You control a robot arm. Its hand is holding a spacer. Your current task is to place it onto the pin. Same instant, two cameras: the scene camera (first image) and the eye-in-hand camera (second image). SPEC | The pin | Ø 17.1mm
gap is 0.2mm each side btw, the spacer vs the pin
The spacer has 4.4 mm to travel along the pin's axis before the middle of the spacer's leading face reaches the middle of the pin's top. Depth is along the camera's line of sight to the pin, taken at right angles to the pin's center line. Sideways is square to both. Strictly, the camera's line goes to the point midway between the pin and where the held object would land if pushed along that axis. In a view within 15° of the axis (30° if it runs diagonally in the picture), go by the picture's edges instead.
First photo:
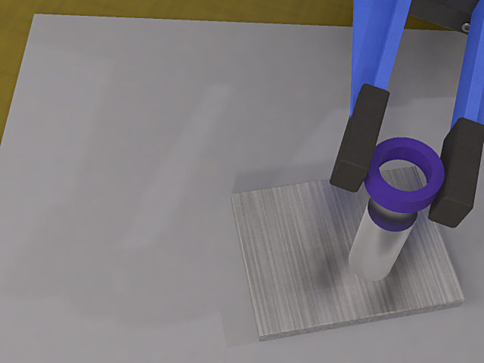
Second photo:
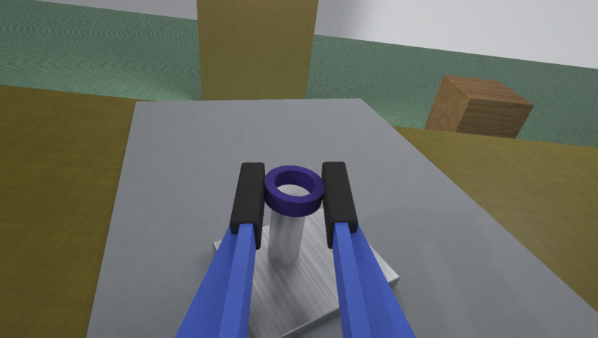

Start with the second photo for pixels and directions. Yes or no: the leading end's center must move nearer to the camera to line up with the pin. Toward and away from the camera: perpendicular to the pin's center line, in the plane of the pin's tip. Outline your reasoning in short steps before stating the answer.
The second photo: leading end at [292, 197], pin at [291, 191]
The first photo: leading end at [400, 181], pin at [392, 209]
Let g be the gap along the axis, d the offset away from the second photo's camera, and s the offset to the right in the second photo
s ≈ 0.8 mm
In the second photo it looks -2.3 mm out along the axis: 0.78 g + 0.62 d = -2.3
In the first photo it looks 10.1 mm out along the axis: 0.52 g - 0.85 d - 0.04 s = 10.1
Solving: g = 4.4 mm, d = -9.2 mm
So: no

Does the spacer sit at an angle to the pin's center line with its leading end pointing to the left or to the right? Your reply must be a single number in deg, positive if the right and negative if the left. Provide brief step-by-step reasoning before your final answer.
Leading end at [292, 197]
10 mm back along its center line: [295, 178]
If it were straight, that would be at [295, 178]
The difference has a component of 0.6 px to the right
At about 2.39 px/mm, that's 0.6 / 2.39 = 0.3 mm
Its upper end leans asin(0.3 / 10) = 2° that way, so its leading end points to the left
So: -2
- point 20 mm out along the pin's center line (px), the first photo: [405, 179]
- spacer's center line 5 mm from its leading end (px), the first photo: [403, 173]
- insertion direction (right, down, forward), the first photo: [-0.02, 0.51, 0.86]
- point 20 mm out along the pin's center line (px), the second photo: [296, 155]
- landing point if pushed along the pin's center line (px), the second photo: [291, 204]
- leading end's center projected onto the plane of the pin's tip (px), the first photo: [398, 187]
